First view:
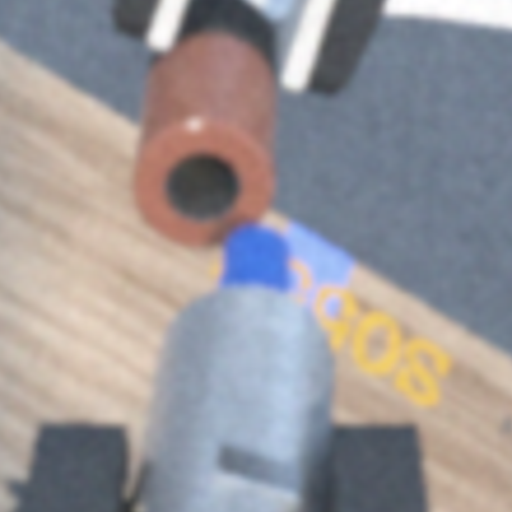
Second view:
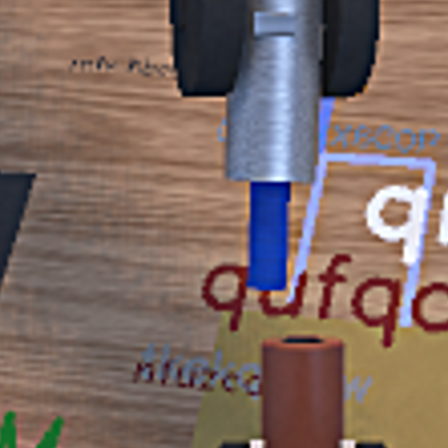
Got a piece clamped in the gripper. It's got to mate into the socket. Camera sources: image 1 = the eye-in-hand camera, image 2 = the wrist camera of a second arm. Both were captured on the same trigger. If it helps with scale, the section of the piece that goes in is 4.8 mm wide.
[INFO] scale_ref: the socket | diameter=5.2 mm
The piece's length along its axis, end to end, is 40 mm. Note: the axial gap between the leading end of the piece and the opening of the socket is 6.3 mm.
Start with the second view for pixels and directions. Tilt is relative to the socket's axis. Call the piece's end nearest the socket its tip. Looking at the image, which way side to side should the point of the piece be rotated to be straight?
Right
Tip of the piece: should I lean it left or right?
Right.
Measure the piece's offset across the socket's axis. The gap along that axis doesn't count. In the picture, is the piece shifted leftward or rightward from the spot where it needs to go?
It's shifted leftward.
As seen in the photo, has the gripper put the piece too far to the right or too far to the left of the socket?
It has put it too far to the left.
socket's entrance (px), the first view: [202, 187]
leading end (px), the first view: [257, 254]
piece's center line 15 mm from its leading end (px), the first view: [243, 384]
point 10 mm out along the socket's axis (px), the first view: [196, 264]
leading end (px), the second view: [266, 288]
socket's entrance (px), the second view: [302, 340]
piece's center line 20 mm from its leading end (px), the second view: [272, 123]
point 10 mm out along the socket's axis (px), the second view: [302, 258]
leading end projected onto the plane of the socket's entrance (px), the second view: [266, 340]
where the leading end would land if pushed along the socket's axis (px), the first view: [259, 207]
